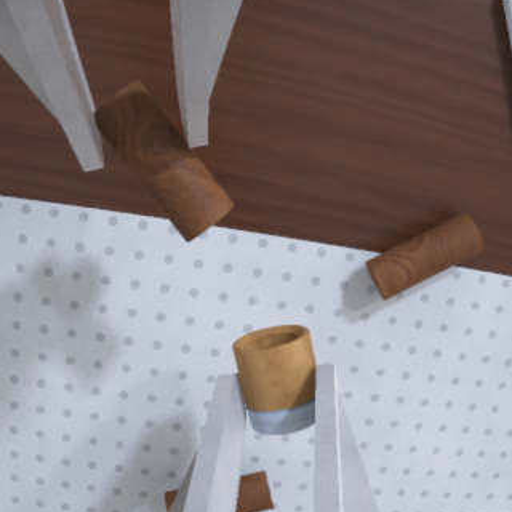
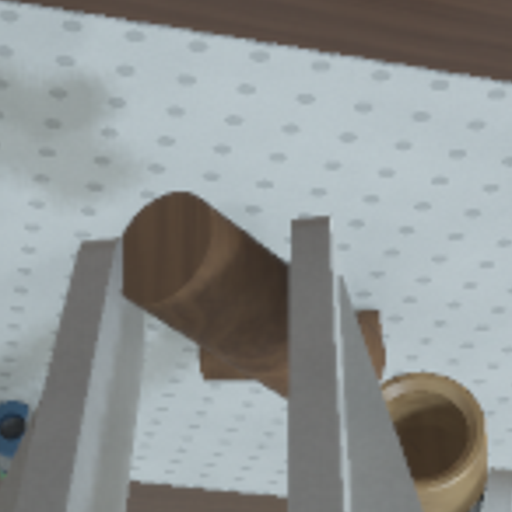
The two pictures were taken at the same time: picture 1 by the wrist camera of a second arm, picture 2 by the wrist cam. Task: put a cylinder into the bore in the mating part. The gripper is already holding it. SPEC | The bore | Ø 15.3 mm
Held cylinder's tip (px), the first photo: [210, 223]
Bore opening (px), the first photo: [270, 337]
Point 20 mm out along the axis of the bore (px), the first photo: [255, 263]
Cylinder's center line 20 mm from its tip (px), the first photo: [160, 159]
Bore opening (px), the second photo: [419, 430]
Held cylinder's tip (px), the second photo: [338, 368]
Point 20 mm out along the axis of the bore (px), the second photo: [411, 374]
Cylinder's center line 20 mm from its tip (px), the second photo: [253, 310]
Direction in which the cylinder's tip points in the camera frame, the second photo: [0.49, 0.51, 0.70]
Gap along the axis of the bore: 3.3 cm
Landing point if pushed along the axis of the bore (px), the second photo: [360, 461]
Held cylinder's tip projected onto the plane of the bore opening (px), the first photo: [237, 350]

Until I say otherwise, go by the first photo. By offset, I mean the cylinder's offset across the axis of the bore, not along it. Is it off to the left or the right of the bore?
left

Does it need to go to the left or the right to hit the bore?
right

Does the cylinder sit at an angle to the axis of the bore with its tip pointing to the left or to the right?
Right

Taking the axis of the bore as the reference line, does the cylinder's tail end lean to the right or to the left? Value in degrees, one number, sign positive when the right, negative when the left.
-27

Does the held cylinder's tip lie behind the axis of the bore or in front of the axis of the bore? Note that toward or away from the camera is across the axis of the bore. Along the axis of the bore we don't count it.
In front
